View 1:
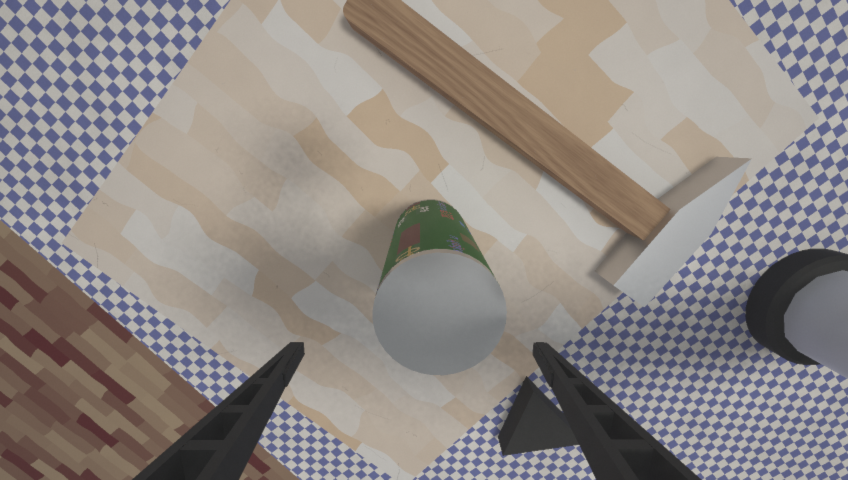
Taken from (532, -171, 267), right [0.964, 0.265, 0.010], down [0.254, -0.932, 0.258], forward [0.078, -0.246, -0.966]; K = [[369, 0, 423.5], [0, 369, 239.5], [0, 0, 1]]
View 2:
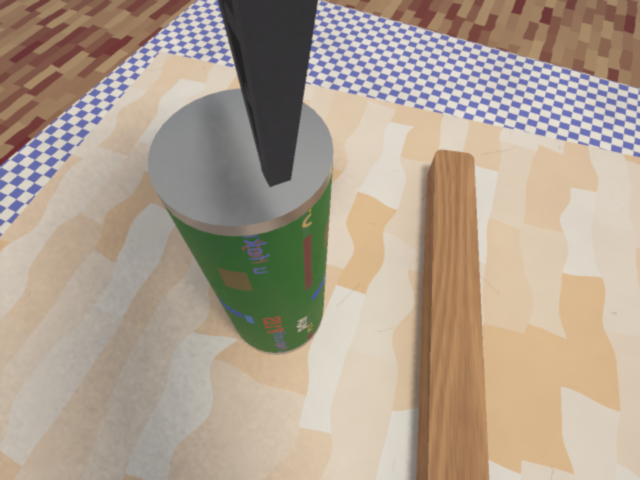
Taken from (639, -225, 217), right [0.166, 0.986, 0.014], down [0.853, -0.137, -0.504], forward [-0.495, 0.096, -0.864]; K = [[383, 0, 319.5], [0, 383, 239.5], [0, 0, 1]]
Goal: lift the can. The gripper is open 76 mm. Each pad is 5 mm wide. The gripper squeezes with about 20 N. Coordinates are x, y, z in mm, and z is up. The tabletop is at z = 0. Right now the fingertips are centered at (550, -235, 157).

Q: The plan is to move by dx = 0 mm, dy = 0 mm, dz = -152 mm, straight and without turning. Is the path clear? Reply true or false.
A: false

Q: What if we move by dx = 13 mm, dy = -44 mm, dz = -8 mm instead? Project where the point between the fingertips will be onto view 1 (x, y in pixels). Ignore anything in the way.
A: (421, 442)

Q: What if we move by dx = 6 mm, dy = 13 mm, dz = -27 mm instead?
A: (441, 285)
